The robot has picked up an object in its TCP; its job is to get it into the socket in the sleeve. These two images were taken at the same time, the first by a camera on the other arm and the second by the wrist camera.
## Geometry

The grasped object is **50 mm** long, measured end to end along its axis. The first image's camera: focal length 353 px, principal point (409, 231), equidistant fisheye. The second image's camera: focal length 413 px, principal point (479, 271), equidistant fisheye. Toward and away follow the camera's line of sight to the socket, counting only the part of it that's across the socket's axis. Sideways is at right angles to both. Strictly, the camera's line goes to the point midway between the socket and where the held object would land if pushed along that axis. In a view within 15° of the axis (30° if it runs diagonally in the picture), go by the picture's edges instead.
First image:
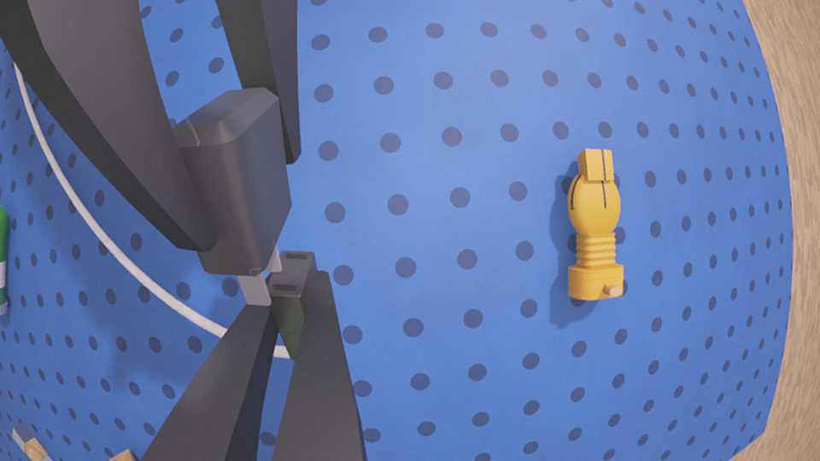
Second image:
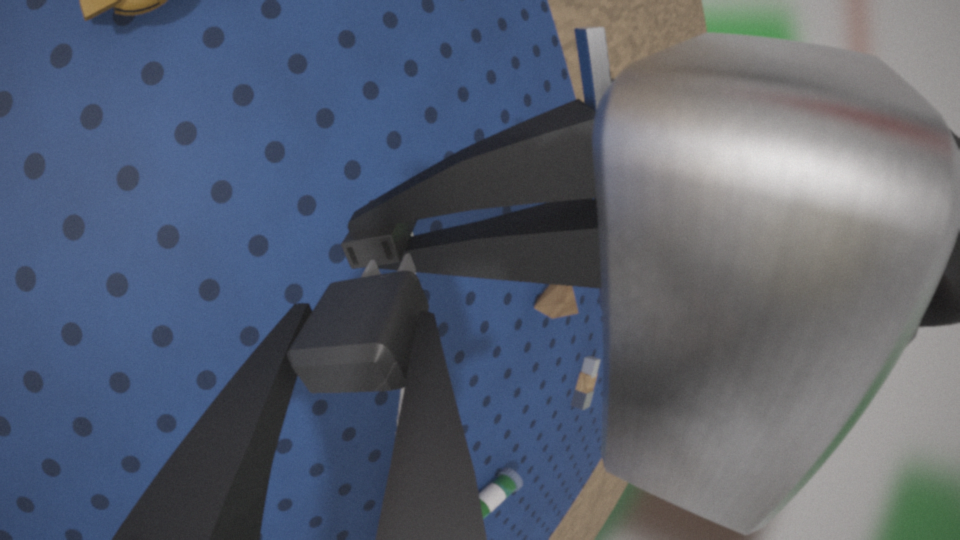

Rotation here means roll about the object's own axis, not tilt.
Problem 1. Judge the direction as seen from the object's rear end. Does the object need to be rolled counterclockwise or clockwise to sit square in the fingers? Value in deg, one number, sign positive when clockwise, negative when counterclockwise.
16
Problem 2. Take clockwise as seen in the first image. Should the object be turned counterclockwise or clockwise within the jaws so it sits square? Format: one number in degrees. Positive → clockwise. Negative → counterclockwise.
16
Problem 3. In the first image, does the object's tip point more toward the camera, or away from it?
away
